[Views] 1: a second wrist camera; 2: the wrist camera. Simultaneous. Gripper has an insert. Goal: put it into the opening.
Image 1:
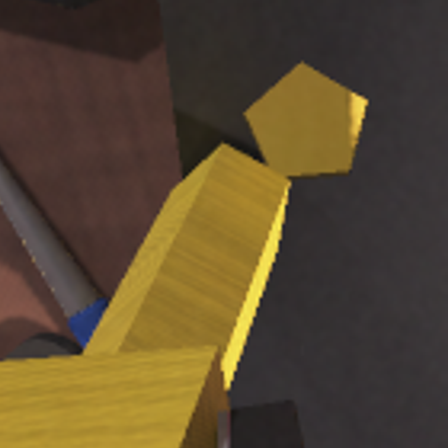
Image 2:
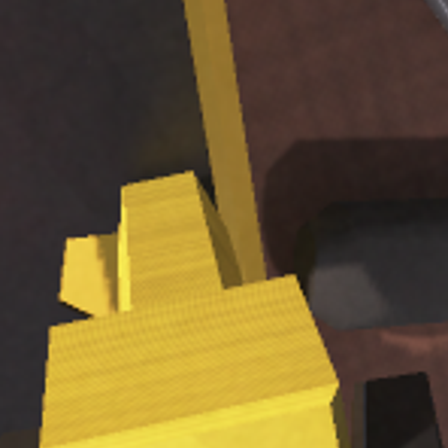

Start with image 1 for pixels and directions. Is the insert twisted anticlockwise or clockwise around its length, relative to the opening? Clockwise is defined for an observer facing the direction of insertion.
Anticlockwise

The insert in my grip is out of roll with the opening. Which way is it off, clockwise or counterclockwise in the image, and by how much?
Counterclockwise, by 2.8°.

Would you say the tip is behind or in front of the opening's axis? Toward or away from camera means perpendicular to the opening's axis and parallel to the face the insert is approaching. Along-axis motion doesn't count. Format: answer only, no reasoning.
Behind

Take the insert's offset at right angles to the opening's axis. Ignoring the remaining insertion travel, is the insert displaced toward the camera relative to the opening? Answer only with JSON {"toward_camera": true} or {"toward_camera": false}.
{"toward_camera": false}

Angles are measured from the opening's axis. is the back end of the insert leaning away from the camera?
yes

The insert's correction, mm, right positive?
8.1 mm

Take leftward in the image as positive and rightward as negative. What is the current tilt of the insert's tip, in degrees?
-6.6°
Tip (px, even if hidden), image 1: (234, 200)
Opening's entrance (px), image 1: (307, 127)
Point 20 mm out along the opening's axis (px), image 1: (306, 180)
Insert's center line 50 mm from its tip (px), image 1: (147, 397)
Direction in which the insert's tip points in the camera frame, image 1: [0.17, -0.51, 0.84]
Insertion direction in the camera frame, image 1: [0.05, -0.48, 0.88]
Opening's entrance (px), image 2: (109, 280)
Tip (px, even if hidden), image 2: (168, 222)
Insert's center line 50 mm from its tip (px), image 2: (191, 362)
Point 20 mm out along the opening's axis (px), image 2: (92, 339)
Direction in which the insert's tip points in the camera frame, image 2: [-0.17, -0.40, 0.90]
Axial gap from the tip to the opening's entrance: 2.1 mm
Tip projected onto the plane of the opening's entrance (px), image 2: (169, 217)
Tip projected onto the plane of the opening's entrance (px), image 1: (235, 195)

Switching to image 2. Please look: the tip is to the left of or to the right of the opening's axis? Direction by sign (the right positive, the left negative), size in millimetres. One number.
+5.5

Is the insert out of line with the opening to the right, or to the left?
right
